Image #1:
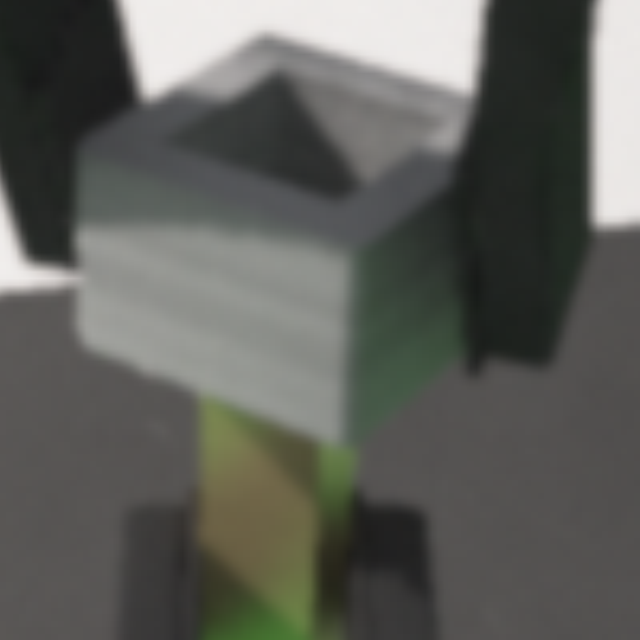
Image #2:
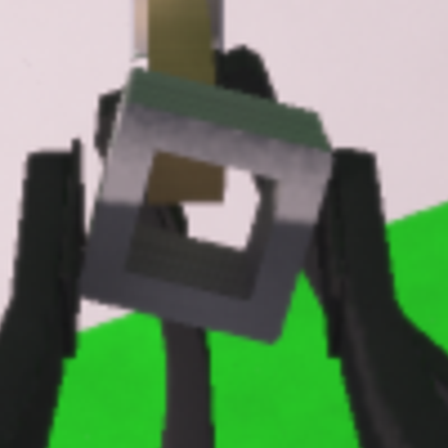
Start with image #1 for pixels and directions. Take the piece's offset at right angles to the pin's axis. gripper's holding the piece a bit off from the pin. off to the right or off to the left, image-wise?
to the right
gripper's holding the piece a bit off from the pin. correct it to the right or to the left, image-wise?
to the left
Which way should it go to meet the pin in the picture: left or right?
Left
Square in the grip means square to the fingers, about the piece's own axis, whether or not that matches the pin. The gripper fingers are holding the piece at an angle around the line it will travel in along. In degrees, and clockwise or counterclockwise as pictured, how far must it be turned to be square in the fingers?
15 degrees, counterclockwise
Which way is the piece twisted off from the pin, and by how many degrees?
Clockwise, 15°
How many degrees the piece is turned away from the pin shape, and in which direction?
15° clockwise
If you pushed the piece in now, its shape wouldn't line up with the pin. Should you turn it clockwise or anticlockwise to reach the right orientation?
Turn it anticlockwise.
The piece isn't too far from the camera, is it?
No, it isn't.
